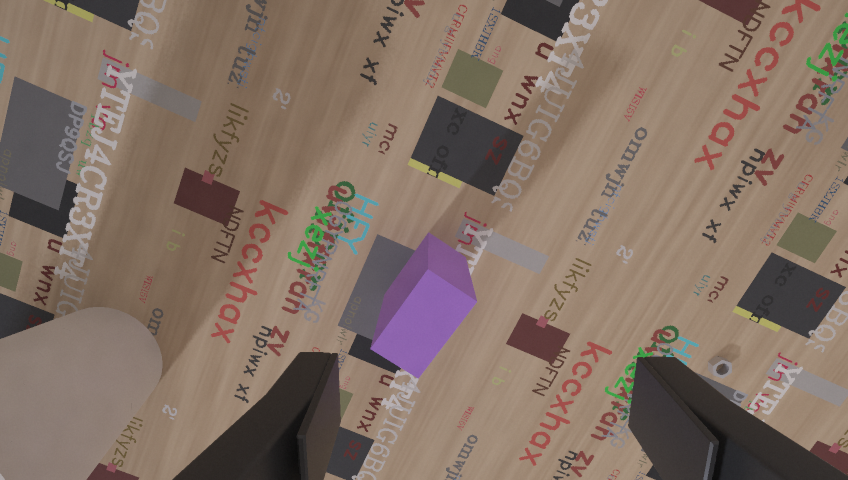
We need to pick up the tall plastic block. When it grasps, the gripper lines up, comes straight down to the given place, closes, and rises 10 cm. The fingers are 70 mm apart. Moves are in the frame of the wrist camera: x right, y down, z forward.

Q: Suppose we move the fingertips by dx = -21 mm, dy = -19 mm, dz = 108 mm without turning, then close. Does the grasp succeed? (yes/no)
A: yes

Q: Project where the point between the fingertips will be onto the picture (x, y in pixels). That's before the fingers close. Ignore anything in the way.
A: [411, 277]

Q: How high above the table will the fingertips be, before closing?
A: 21 mm

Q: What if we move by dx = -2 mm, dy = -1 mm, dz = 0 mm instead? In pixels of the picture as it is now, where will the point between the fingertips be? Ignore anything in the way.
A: [477, 387]

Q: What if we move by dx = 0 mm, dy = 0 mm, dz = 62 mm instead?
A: [463, 336]

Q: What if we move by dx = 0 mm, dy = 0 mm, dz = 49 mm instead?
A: [466, 344]

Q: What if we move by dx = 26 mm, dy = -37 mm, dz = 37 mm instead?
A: [551, 235]
